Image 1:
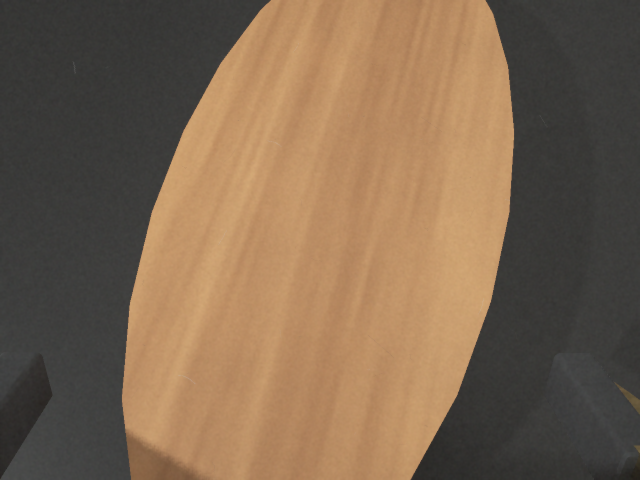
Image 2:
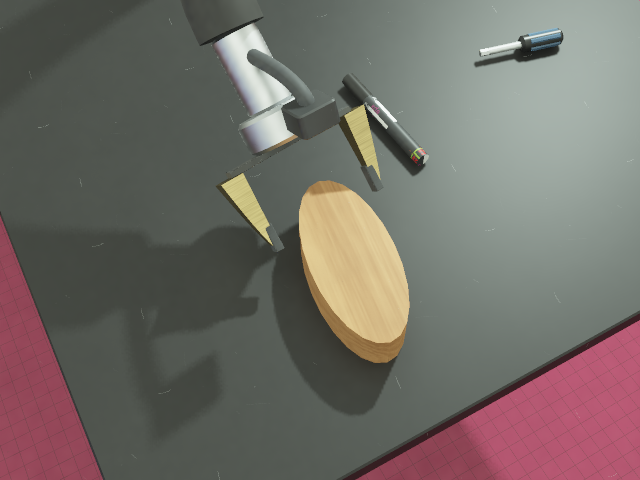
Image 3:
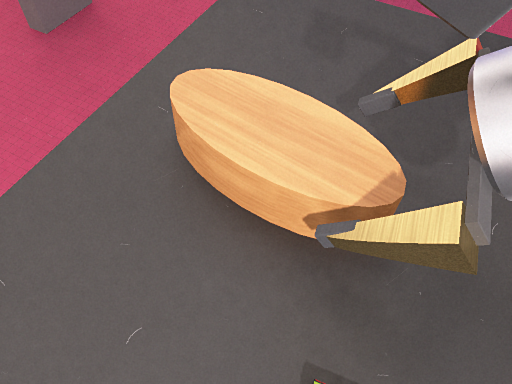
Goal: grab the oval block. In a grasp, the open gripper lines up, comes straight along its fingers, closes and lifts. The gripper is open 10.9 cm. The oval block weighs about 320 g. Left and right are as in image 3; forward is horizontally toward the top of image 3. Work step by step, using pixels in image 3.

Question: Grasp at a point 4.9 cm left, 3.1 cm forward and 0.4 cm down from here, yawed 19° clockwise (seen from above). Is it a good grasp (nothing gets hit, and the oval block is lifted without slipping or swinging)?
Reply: Open fingertips: (216, 179) and (312, 94)
Their height above the table: 3.5 cm
Way in: clear.
The fingers overlap it by 2.0 cm from their tips.
Width at the pads: 8.3 cm
Once gripped, the pads press on it head-on.
Weight: about 320 g
Center of mass: (276, 151)
The pads can hold that.
Answer: Yes
